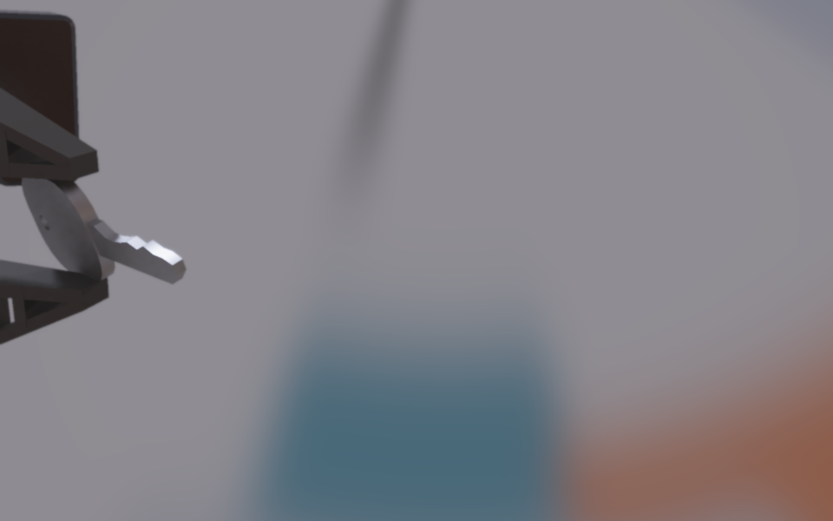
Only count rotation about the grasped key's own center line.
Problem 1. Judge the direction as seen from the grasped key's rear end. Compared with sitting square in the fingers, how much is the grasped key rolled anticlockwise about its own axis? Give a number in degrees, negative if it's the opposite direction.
-18
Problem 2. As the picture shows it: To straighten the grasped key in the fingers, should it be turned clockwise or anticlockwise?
Clockwise
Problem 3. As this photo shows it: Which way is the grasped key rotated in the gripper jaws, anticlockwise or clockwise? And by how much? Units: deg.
Anticlockwise, 18°
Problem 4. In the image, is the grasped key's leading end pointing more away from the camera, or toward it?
Toward
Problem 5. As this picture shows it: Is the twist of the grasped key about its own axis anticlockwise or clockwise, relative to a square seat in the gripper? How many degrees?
Anticlockwise, 18°
